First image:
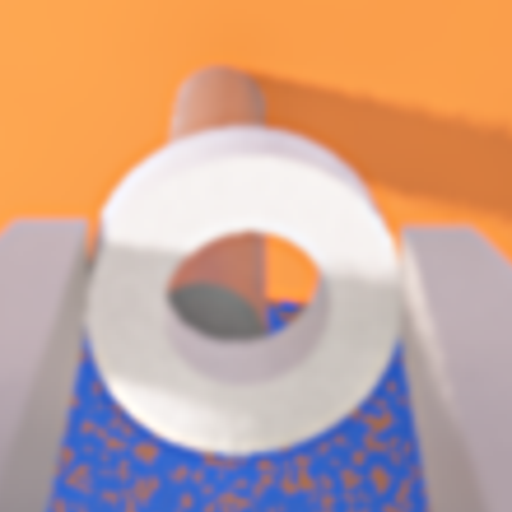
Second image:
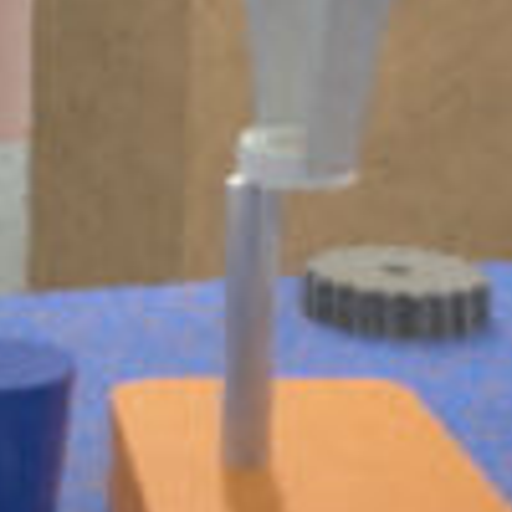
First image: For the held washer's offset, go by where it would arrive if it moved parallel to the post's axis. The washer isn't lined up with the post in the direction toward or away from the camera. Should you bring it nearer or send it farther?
Farther
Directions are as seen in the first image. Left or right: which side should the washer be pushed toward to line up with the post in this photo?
left
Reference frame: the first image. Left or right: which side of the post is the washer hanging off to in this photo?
right
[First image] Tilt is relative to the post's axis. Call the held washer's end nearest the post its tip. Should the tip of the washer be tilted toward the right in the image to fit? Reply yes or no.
yes
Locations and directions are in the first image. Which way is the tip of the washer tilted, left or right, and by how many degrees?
Left, 5 degrees
